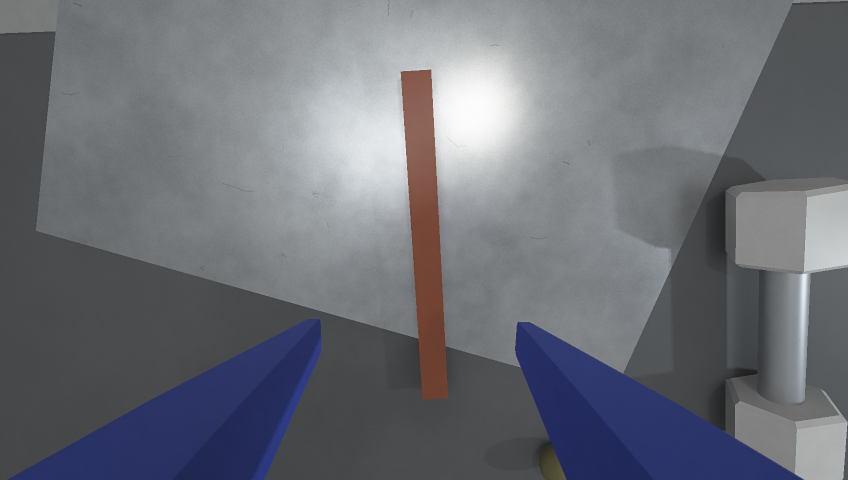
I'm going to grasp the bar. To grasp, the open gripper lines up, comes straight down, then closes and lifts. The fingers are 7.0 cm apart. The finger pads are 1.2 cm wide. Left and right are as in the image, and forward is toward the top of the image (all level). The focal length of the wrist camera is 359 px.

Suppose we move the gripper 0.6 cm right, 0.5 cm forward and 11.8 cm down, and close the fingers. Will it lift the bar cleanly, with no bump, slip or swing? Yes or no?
No

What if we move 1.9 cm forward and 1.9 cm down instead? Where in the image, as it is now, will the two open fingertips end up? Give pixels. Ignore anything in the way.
(331, 269) and (506, 272)

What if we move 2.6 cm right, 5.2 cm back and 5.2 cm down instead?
(402, 381) and (534, 382)

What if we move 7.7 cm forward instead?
(307, 108) and (528, 113)

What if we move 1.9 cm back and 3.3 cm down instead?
(343, 339) and (495, 341)

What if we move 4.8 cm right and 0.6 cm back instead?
(453, 348) and (645, 350)

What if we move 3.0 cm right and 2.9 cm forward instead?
(402, 255) and (605, 258)

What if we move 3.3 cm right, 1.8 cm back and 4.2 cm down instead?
(416, 330) and (560, 332)

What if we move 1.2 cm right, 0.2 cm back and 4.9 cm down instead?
(373, 292) and (515, 294)
